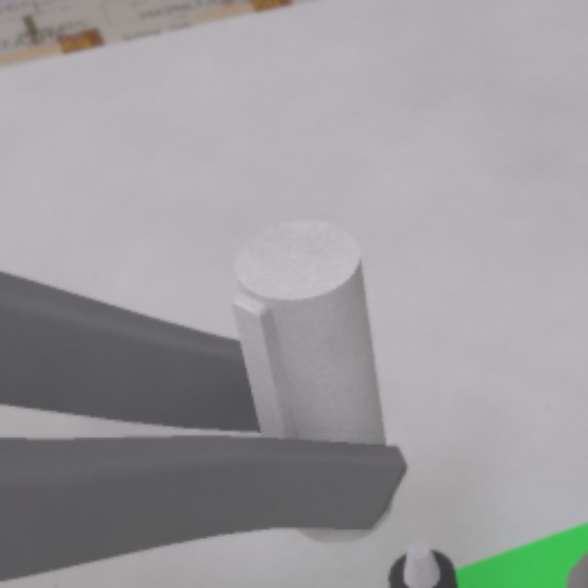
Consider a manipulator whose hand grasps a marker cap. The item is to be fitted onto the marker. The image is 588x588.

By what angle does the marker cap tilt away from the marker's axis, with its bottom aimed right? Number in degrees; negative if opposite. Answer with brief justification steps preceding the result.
Bottom at (341, 503)
50 mm back along its center line: (303, 290)
If it were straight, that would be at (303, 290)
The difference has a component of 0.0 px right
At about 6.81 px/mm, that's 0.0 / 6.81 = 0.0 mm
Its top leans asin(0.0 / 50) = 0° that way
=> 0
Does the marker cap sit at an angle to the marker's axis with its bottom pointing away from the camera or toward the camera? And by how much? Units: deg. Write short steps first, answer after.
Bottom at (341, 503)
50 mm back along its center line: (303, 290)
If it were straight, that would be at (303, 290)
The difference has a component of 0.0 px away from the camera
At about 4.34 px/mm, that's 0.0 / 4.34 = 0.0 mm
Its top leans asin(0.0 / 50) = 0° that way
=> 0°
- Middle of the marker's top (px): (418, 549)
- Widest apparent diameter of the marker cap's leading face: 106 px
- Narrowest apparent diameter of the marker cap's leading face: 78 px
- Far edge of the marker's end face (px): (417, 540)
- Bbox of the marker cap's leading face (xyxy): [289, 465, 393, 544]
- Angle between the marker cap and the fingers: 62°
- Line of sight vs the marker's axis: 38°
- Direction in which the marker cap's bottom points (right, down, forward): [-0.04, 0.71, 0.70]
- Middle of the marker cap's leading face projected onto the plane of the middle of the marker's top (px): (349, 548)
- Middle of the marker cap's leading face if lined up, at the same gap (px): (413, 504)
